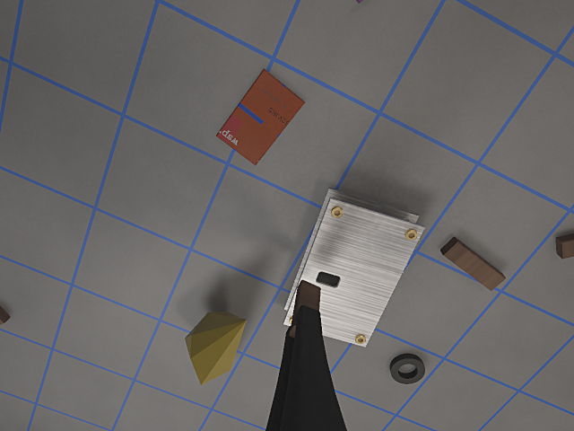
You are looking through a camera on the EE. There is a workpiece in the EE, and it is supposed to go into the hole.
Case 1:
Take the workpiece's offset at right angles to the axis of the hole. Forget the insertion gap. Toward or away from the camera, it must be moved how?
Away from the camera
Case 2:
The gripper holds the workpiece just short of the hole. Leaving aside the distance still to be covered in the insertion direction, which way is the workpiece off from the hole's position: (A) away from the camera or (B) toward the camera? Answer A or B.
B
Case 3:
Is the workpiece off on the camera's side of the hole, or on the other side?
the camera's side
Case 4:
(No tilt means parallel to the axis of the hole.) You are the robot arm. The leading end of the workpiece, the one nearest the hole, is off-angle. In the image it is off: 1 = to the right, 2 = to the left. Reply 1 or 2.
1
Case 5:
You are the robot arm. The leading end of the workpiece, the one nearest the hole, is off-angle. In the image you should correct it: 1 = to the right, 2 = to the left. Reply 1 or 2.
2
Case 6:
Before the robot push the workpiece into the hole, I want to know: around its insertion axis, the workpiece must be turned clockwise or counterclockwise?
Counterclockwise
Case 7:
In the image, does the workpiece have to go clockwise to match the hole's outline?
No.
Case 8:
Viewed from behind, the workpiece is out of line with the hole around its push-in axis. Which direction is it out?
Clockwise
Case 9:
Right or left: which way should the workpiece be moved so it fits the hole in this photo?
right
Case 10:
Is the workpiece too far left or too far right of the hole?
left
